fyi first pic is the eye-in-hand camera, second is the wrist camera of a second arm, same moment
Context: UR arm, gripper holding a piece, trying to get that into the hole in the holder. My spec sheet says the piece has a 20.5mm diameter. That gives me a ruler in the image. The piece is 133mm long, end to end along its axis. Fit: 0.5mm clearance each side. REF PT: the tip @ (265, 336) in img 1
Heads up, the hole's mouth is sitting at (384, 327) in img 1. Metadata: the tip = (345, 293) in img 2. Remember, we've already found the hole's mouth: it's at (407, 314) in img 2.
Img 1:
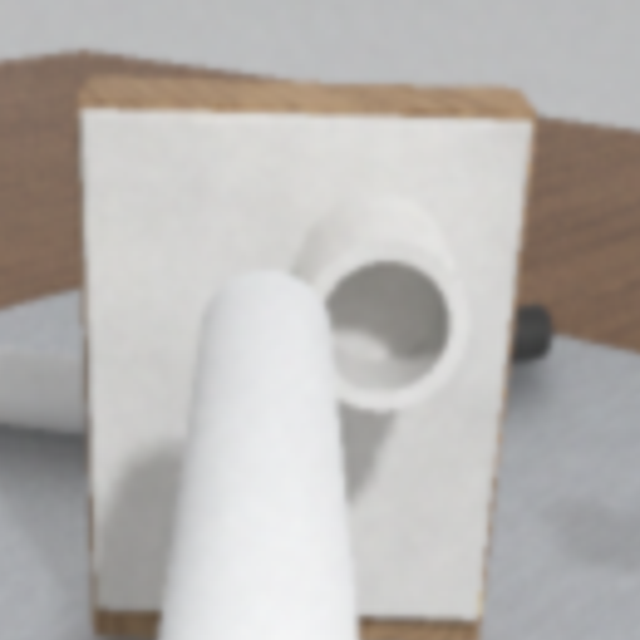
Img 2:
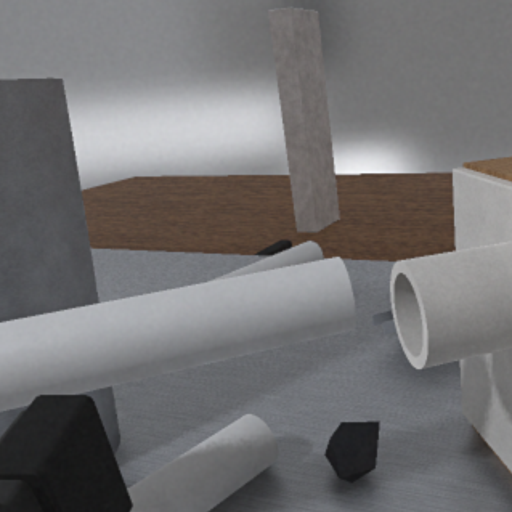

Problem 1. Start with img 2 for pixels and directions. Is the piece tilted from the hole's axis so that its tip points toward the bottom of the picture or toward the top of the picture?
Up

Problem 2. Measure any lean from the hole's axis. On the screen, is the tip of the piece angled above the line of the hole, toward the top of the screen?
Yes

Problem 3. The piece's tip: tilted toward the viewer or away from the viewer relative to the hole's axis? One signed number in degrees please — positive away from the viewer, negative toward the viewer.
0

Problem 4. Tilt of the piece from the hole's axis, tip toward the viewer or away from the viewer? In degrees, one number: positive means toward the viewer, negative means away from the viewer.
0

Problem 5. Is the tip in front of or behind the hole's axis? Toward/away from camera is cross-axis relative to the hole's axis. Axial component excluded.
Behind

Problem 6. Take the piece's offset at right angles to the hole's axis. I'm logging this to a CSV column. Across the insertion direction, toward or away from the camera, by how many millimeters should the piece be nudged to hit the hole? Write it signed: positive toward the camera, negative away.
17.4

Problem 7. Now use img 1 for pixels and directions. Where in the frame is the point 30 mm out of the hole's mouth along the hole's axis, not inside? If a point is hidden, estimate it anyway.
(395, 385)

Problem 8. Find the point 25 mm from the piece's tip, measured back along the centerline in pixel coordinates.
(264, 392)

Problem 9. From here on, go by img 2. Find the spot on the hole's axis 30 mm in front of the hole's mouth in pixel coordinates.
(288, 338)

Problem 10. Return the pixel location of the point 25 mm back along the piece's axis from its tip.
(253, 313)

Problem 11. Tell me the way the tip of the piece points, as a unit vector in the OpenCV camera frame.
[0.94, -0.19, 0.27]

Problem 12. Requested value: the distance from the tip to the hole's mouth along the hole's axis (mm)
11.2

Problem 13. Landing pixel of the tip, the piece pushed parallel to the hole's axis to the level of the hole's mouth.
(384, 286)

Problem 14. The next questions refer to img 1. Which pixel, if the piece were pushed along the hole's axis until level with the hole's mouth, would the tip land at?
(265, 316)

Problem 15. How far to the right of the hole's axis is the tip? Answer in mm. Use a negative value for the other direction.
-19.0

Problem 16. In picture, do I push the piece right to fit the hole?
Yes
